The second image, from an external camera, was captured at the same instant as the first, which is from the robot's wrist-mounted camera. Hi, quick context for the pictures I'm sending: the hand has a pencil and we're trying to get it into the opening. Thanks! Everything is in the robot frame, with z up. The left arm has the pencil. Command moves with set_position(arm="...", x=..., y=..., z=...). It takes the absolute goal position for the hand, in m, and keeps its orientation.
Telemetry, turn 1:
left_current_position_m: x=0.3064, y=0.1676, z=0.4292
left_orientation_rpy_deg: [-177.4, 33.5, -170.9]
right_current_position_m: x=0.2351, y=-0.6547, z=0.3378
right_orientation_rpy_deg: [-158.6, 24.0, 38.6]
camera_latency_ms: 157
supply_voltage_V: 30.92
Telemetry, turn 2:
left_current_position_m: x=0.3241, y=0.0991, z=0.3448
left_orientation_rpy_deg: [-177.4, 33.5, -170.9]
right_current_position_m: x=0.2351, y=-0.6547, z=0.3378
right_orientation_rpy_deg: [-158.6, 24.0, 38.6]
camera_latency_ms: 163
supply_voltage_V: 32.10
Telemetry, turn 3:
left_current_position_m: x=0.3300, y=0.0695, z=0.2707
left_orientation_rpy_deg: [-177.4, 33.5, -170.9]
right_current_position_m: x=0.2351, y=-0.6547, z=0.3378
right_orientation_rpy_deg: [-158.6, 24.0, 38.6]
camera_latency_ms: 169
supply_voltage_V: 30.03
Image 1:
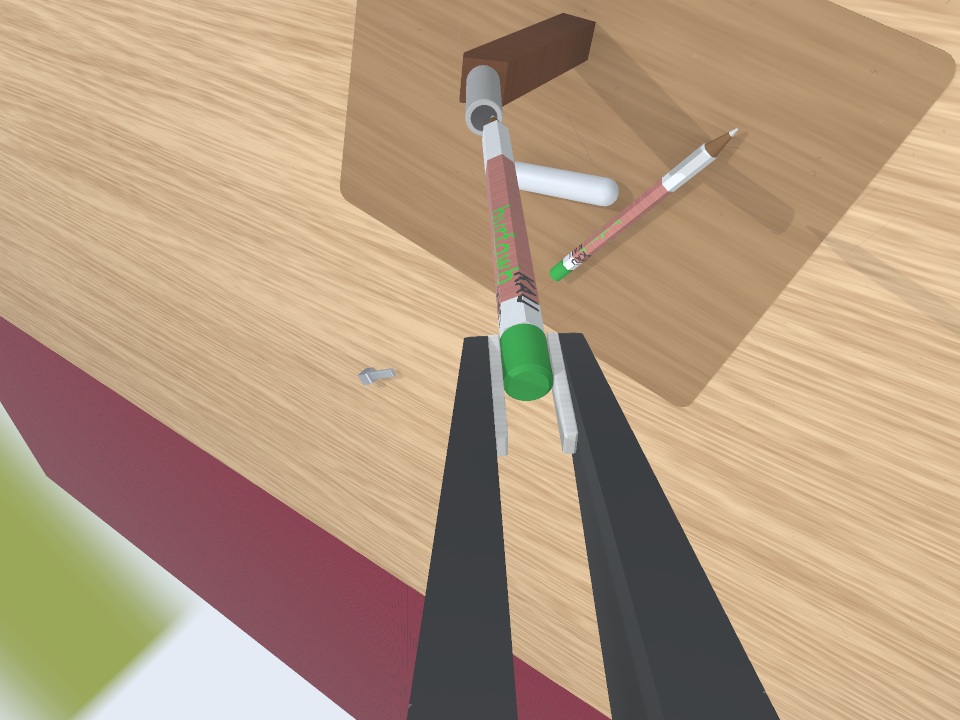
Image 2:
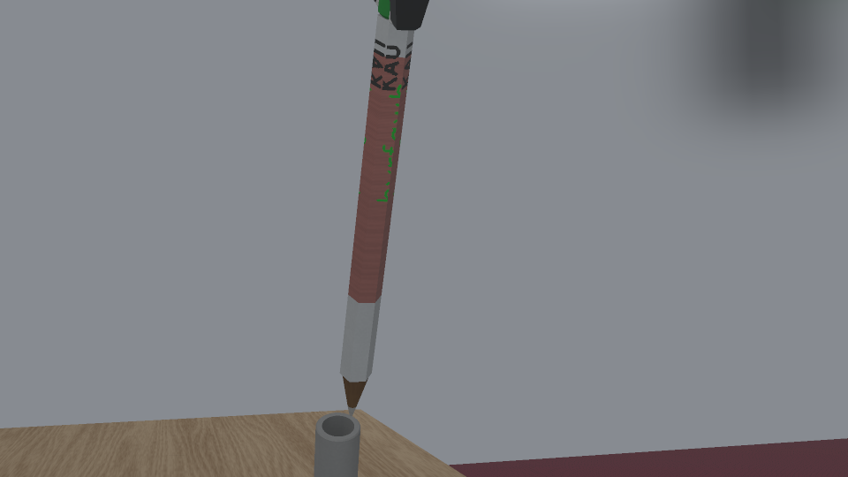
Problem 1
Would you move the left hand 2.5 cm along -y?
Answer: set_position(arm="left", x=0.3300, y=0.0445, z=0.2707)
